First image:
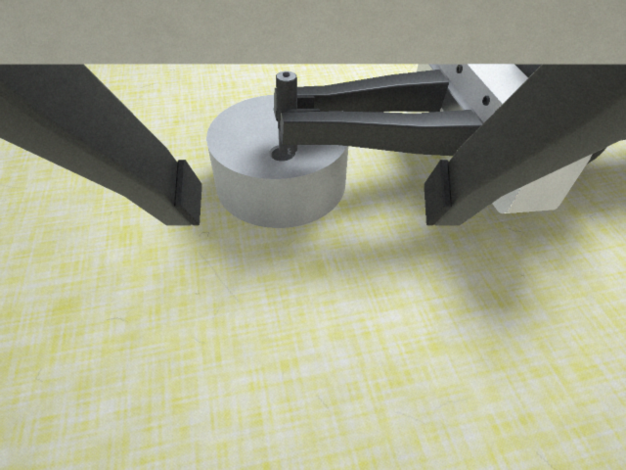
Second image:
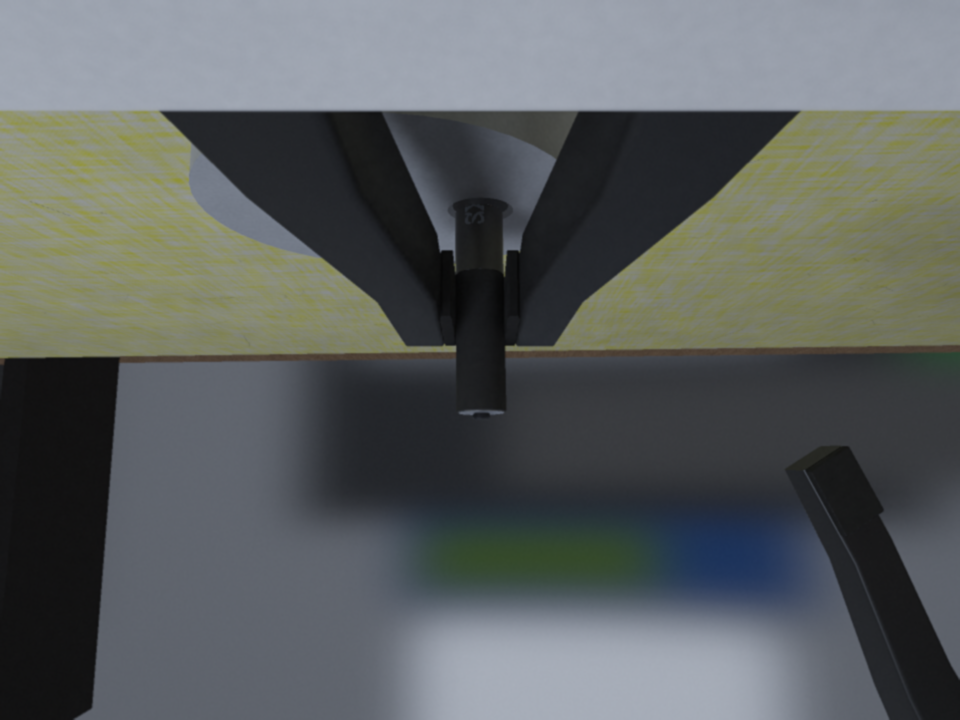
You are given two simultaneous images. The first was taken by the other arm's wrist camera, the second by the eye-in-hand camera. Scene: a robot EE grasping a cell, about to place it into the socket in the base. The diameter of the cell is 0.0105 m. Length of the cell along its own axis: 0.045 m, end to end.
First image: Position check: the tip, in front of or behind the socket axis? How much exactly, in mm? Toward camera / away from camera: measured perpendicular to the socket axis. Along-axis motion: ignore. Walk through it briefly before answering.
The first image: tip at (288, 149), socket at (282, 152)
The second image: tip at (478, 212), socket at (480, 210)
Let g be the gap along the axis, d the offset away from the first image's camera, and s the offset to the right in the first image
s ≈ 3.4 mm
In the first image it looks 1.9 mm out along the axis: 0.79 g + 0.61 d - 0.01 s = 1.9
In the second image it looks -0.3 mm across the axis (right is positive): -0.99 d + 0.13 s = -0.3
Solving: g = 1.9 mm, d = 0.7 mm
So: 0.7 mm behind
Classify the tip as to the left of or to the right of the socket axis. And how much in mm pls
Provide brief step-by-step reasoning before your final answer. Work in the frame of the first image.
Tip at (288, 149), socket at (282, 152)
Gap along the axis ≈ 1.8 mm
Pushed straight in, it lands at (288, 151)
Its miss has a component of 6.1 px to the right
Scale that way ≈ 1.78 px/mm
Offset = 6.1 / 1.78 = 3.4 mm
So: 3.4 mm right
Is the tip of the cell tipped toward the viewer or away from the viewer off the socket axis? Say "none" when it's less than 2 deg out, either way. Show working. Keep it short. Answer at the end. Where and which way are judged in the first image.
If it were straight, the cell would be seen about 53° from end-on
It's seen about 53° from end-on
Its tail end leans 53 - 53 = 0°
So: none
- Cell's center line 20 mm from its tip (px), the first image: (287, 118)
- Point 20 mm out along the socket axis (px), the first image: (280, 122)
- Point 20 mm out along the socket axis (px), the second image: (481, 297)
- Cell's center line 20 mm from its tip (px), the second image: (479, 301)
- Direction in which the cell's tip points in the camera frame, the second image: [-0.01, -0.99, 0.17]
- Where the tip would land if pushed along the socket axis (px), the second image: (478, 204)
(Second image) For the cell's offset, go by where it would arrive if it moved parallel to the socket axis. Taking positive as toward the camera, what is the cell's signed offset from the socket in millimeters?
+3.5 mm
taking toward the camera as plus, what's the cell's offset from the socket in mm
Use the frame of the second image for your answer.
+3.5 mm
